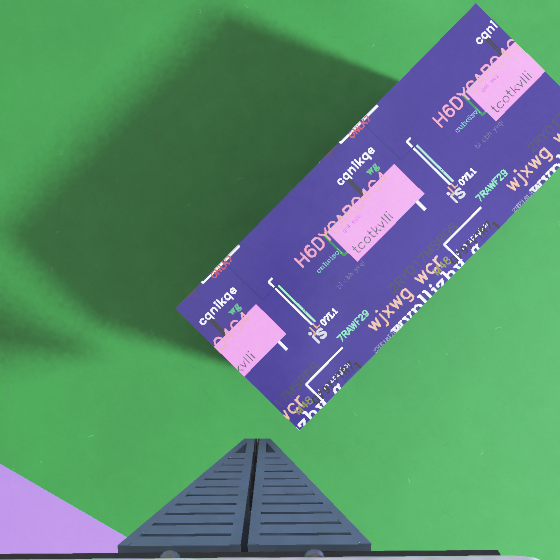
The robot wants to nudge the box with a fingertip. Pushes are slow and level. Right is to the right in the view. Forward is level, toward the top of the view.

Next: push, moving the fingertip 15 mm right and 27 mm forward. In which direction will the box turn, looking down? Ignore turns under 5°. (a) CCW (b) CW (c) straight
c

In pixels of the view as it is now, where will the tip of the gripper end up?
(297, 374)

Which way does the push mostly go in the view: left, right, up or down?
up

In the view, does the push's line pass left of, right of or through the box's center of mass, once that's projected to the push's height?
Through it
